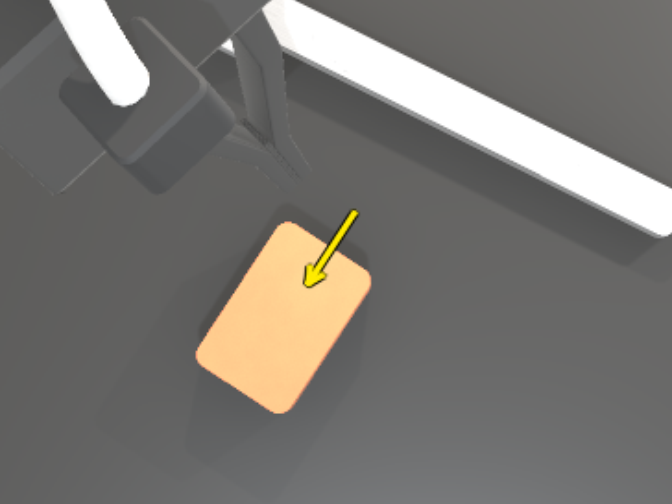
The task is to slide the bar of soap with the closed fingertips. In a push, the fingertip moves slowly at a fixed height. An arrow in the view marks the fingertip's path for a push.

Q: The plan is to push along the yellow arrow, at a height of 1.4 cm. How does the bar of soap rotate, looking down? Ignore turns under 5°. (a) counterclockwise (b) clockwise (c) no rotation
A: c
